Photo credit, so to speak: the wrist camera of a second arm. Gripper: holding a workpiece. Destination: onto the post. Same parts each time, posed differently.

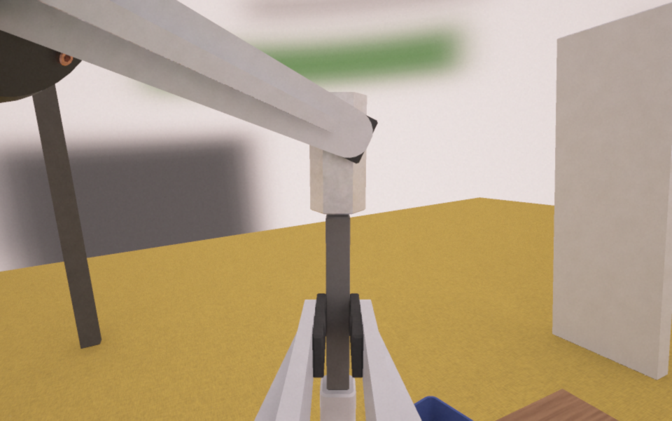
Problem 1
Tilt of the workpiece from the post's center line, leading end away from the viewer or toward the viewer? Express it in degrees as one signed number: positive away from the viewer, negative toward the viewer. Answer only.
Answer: 0.0
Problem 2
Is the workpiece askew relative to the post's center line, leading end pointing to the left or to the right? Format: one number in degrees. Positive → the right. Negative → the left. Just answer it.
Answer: 0.0
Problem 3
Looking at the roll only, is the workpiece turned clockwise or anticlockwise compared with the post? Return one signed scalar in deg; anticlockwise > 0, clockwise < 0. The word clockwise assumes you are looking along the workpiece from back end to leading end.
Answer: 0.0
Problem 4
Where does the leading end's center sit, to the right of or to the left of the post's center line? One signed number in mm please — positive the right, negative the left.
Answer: 0.0
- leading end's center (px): [337, 210]
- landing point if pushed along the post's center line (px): [337, 215]
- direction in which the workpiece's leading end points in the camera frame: [0.00, 0.99, 0.17]
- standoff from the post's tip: 1.3 mm

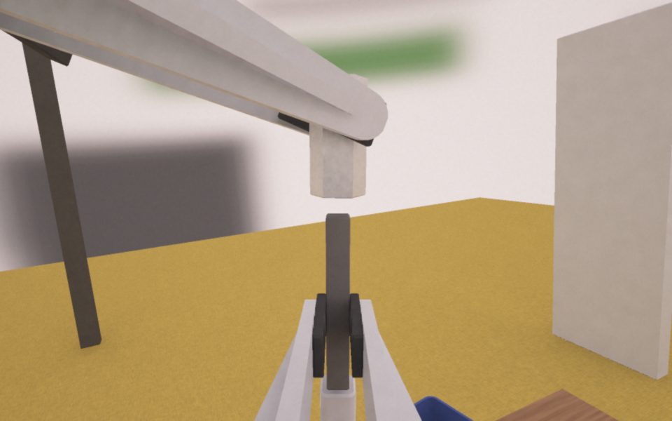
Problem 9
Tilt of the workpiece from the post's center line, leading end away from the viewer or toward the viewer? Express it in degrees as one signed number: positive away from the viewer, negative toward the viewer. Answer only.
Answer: 0.2
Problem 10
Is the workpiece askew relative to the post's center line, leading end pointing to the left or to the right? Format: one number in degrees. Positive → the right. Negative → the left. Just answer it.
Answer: -0.2
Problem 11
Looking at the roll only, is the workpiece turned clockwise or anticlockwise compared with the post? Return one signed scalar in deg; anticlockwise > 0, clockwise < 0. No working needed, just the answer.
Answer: 0.0
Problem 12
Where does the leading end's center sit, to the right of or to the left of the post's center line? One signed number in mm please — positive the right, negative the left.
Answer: 0.0
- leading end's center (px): [337, 195]
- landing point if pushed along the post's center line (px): [337, 215]
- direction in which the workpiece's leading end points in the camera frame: [0.00, 0.98, 0.17]
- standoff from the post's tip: 5.3 mm

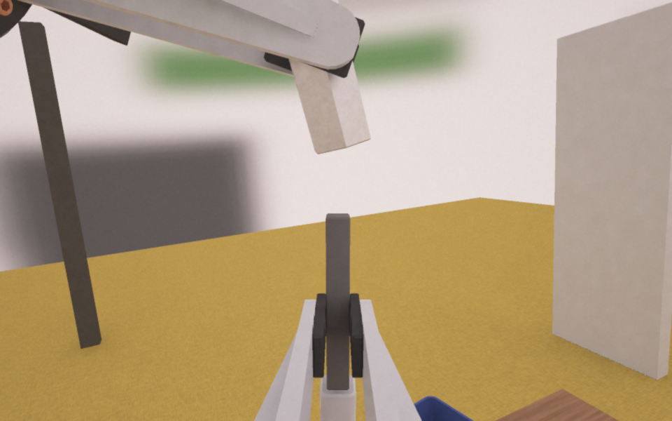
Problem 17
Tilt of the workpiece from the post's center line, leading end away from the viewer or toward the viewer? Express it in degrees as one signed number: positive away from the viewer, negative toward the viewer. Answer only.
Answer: 5.2
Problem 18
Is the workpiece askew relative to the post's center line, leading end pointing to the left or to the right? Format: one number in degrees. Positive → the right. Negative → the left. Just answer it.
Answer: 14.9
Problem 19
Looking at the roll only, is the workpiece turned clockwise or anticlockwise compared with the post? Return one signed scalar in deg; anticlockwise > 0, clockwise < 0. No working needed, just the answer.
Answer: -23.5
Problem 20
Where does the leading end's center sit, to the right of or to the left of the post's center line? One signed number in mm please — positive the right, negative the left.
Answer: 1.0
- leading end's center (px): [342, 146]
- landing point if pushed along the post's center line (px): [342, 222]
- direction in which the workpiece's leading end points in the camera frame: [0.26, 0.93, 0.25]
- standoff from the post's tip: 17.9 mm

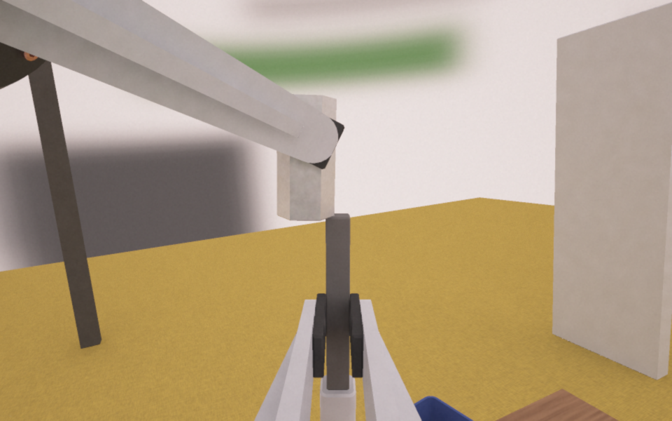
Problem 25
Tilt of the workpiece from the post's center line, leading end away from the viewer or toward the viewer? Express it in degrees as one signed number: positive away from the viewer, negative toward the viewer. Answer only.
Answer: -0.1
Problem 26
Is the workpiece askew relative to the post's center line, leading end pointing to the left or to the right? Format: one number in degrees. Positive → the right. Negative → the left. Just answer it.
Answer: -1.2
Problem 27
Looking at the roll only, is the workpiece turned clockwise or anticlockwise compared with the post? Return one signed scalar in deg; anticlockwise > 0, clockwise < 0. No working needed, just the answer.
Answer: 3.5
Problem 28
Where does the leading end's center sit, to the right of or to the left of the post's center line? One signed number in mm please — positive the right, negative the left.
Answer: -8.3
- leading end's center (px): [305, 216]
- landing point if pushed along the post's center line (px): [305, 217]
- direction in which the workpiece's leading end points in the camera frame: [-0.02, 0.99, 0.17]
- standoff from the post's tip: 0.3 mm

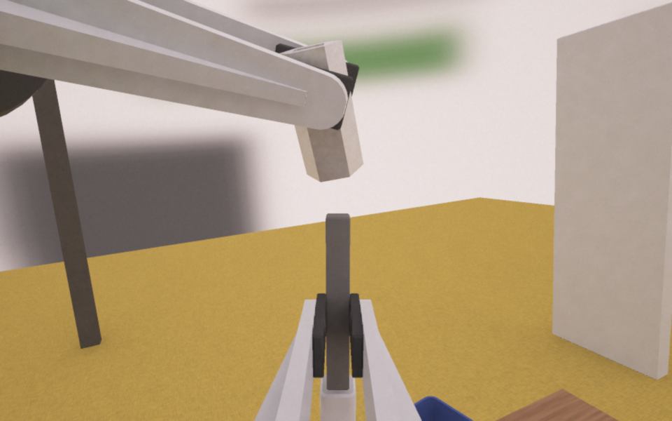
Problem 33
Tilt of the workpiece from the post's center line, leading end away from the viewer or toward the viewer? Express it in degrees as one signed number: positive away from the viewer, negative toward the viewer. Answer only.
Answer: 17.7
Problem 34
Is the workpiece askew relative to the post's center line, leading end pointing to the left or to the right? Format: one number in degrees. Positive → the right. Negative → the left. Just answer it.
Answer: 11.3
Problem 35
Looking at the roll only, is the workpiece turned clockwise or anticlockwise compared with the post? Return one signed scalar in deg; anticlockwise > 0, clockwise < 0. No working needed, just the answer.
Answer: -1.6
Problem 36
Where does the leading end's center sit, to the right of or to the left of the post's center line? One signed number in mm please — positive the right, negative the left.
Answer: -0.7
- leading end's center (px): [335, 170]
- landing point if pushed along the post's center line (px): [335, 216]
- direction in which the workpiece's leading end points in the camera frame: [0.20, 0.87, 0.45]
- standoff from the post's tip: 11.8 mm

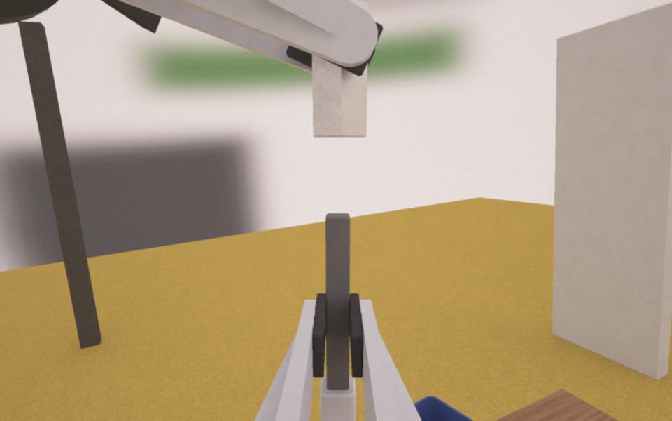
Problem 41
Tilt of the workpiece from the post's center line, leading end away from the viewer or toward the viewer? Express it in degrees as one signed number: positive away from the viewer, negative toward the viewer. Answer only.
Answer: 1.7
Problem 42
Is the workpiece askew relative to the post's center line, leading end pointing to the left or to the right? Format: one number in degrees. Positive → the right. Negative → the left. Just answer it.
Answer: 0.0
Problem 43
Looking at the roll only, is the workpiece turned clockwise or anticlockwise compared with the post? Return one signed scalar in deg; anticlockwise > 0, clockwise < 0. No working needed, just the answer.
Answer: -26.6
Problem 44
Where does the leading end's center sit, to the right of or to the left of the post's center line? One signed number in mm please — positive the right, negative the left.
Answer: 0.3
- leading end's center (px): [339, 136]
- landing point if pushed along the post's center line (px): [339, 217]
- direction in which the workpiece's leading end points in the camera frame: [0.00, 0.98, 0.20]
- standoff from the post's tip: 20.1 mm

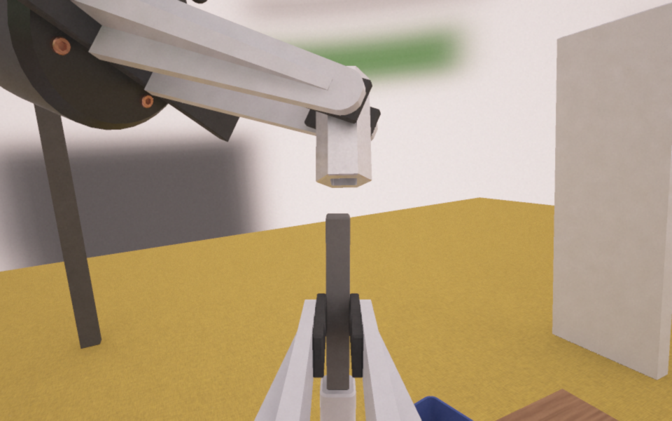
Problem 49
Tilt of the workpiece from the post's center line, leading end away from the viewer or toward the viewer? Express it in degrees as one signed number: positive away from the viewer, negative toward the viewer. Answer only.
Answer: -21.2
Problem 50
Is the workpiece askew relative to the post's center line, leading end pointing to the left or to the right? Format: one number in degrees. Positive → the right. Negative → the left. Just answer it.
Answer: 0.7
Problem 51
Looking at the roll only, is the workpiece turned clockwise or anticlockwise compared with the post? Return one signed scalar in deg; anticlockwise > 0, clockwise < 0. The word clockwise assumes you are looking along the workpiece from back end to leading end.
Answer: -2.6
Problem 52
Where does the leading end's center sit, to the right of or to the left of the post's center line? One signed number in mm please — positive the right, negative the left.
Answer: 1.5
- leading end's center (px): [343, 181]
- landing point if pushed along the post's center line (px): [343, 215]
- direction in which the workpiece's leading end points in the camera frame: [0.01, 0.98, -0.20]
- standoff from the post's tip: 8.7 mm

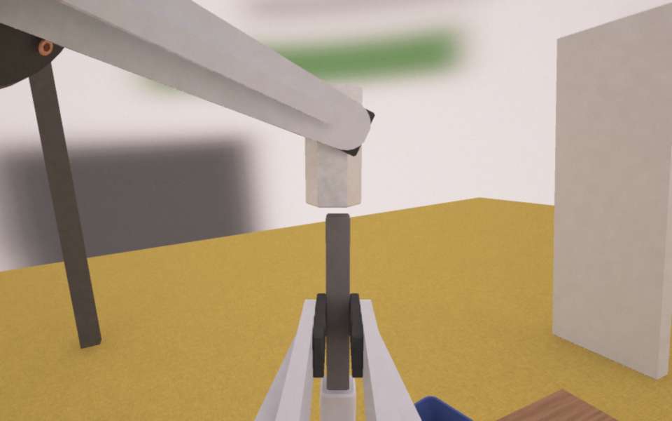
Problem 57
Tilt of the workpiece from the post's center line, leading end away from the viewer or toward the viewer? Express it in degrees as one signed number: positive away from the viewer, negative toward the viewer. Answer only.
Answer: 0.0
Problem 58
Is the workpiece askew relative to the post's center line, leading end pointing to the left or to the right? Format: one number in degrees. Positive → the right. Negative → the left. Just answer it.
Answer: 0.0
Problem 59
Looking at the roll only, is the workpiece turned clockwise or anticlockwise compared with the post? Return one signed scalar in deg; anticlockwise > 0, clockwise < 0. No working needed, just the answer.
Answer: -1.8
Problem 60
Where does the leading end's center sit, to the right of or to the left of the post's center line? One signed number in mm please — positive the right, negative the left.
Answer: -1.2
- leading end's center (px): [333, 203]
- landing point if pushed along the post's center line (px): [333, 215]
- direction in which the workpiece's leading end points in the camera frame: [0.00, 0.99, 0.17]
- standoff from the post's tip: 3.0 mm
